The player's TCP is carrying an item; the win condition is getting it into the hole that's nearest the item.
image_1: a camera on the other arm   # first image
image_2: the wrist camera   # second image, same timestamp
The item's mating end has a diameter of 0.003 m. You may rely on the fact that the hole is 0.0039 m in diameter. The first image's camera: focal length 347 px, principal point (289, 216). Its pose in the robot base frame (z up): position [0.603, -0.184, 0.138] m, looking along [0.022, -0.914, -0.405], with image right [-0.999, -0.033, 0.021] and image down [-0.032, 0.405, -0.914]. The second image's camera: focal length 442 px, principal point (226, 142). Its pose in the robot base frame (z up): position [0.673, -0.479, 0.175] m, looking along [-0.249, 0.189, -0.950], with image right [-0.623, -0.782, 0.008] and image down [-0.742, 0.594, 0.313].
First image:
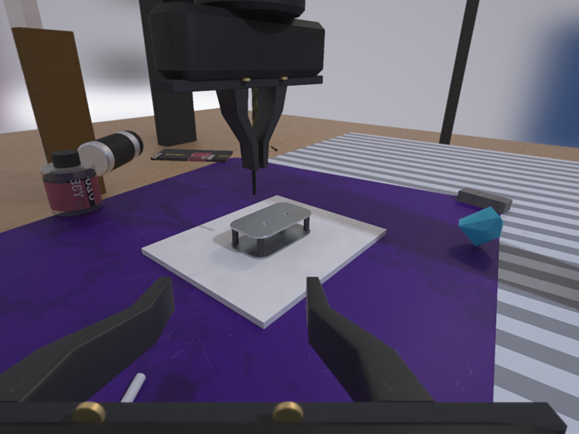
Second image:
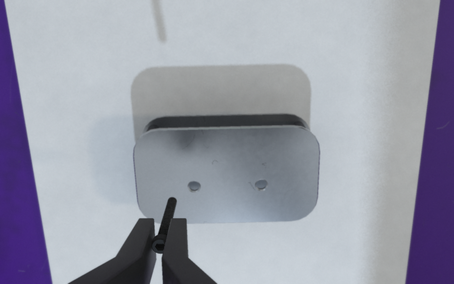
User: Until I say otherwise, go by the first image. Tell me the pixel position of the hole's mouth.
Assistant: (265, 223)

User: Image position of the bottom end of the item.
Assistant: (254, 194)

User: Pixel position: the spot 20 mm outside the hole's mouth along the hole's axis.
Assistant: (265, 199)

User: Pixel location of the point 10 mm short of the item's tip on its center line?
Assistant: (254, 181)

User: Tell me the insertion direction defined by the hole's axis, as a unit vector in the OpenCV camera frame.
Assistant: [-0.02, 0.91, 0.41]

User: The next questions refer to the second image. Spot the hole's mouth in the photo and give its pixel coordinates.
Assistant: (194, 186)

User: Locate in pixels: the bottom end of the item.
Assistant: (172, 200)

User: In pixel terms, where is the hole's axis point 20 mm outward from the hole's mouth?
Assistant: (190, 211)

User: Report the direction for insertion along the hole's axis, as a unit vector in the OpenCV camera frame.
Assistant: [-0.01, -0.31, 0.95]

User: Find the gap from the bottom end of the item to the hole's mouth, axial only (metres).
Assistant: 0.0242

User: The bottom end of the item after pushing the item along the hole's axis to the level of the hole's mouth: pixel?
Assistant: (179, 172)

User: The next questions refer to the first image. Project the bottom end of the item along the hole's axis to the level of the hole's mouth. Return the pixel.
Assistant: (255, 223)

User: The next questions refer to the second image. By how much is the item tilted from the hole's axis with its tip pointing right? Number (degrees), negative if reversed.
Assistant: +0.5
